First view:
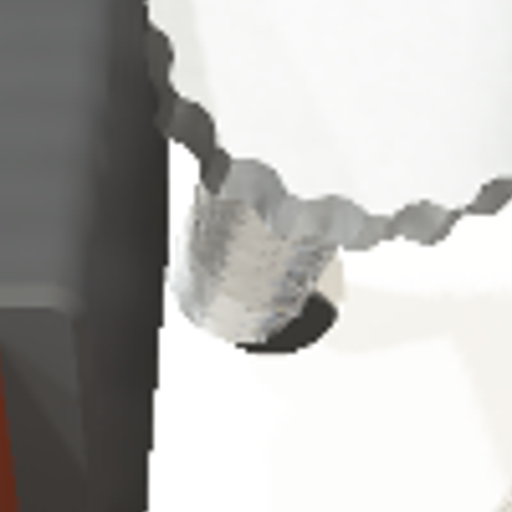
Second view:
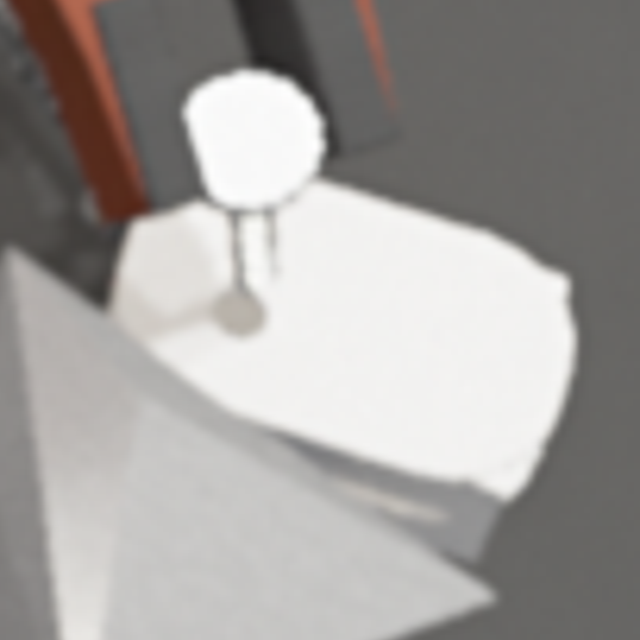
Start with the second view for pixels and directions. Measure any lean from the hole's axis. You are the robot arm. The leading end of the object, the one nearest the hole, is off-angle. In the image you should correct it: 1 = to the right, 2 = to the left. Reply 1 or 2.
2

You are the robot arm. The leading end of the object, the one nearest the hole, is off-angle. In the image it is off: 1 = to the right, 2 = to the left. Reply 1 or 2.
1

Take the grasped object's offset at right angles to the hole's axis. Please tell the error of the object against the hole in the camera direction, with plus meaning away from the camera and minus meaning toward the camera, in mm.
+3 mm

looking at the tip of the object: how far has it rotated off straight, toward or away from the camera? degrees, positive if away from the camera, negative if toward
+7°

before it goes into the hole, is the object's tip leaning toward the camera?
no

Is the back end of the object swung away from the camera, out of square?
No
